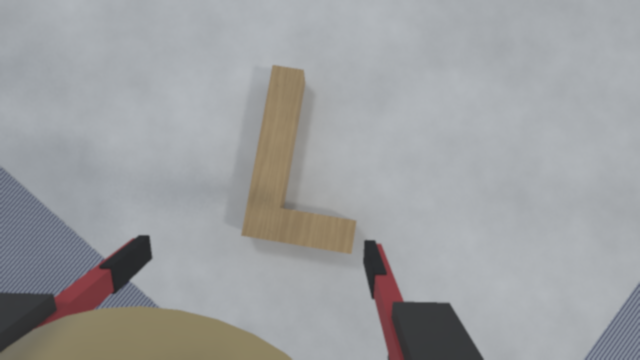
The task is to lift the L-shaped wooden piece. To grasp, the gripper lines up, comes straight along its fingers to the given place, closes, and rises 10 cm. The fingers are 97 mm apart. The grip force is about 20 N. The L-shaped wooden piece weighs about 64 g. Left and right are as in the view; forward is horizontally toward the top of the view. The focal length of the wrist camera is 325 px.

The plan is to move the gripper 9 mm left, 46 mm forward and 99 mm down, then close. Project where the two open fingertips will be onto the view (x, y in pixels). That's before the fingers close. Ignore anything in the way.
(208, 172) and (333, 175)

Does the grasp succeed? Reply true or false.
true
